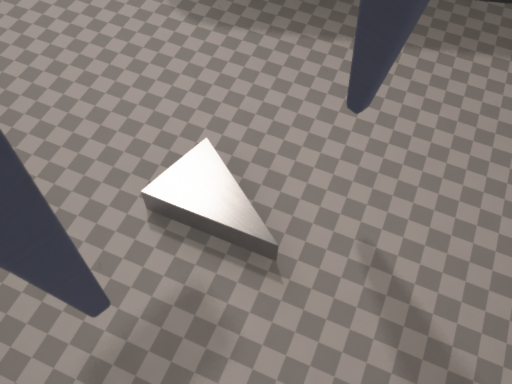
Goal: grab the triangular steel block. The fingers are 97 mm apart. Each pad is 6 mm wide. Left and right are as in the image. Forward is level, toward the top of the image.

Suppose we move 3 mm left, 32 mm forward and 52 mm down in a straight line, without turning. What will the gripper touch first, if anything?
The table
